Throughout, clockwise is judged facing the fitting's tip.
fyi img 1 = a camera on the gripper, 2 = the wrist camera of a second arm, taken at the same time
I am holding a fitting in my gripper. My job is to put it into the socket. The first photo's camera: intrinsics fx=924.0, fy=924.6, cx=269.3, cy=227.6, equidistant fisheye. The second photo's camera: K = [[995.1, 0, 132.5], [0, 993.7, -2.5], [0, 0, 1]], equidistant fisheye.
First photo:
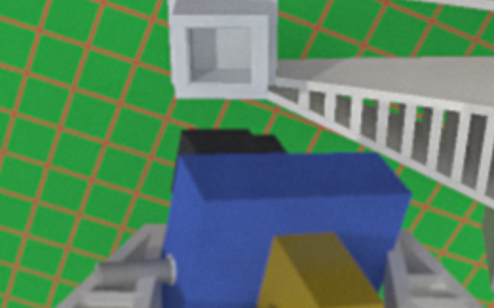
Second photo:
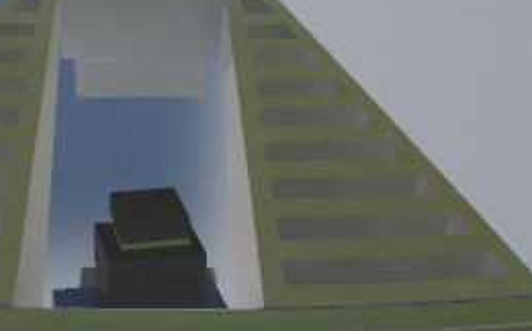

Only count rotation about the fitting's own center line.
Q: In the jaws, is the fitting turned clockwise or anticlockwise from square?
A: Anticlockwise
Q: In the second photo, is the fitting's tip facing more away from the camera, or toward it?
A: Toward
